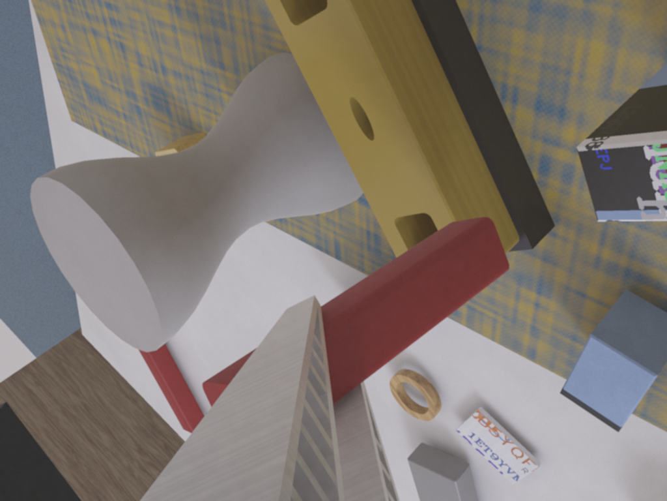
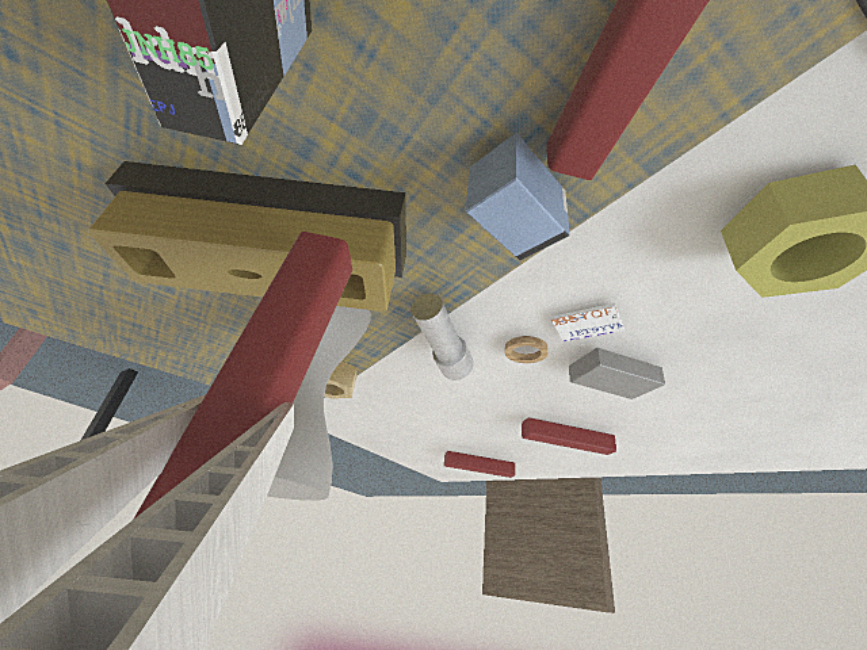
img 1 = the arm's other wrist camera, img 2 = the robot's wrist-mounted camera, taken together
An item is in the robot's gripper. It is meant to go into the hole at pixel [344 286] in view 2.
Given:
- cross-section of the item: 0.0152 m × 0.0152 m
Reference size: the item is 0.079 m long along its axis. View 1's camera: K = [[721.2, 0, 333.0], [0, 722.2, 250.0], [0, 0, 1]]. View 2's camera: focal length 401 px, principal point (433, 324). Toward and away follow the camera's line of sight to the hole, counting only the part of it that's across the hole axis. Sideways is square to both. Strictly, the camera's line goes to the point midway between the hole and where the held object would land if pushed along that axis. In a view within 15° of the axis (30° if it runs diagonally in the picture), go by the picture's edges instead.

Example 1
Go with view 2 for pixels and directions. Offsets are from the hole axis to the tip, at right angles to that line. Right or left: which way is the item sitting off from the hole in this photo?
left
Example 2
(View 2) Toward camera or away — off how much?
26 mm toward the camera.
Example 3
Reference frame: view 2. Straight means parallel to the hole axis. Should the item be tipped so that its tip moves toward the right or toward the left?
Its tip should move toward the left.
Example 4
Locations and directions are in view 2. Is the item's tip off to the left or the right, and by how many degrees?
The right, 6°
